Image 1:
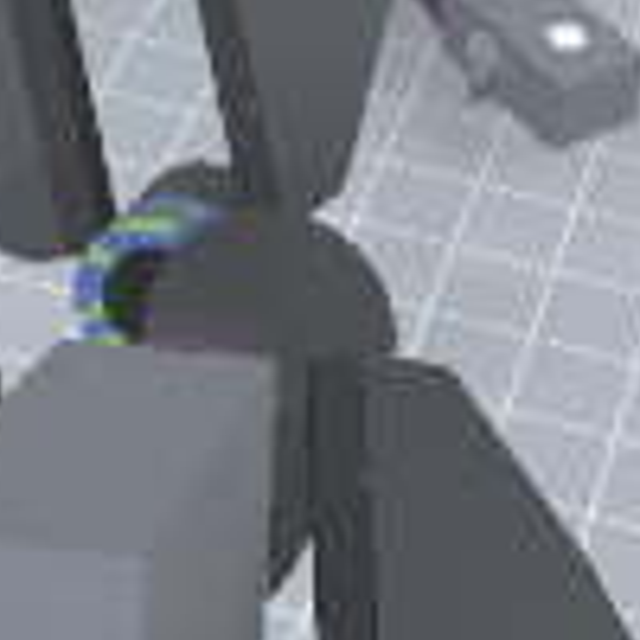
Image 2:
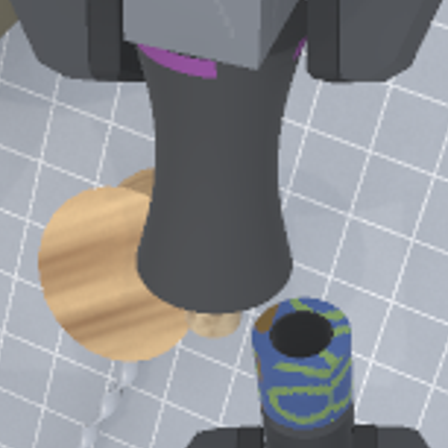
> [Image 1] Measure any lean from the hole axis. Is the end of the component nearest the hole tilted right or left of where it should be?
right
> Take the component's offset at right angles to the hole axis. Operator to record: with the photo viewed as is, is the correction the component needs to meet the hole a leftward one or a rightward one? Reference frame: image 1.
Leftward
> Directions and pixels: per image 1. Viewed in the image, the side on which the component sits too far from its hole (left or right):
Right
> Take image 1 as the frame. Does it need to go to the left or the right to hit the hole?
left
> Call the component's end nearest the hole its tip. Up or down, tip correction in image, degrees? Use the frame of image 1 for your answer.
Down 5°
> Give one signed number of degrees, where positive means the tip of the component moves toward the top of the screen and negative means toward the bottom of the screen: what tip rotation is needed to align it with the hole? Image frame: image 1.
-5
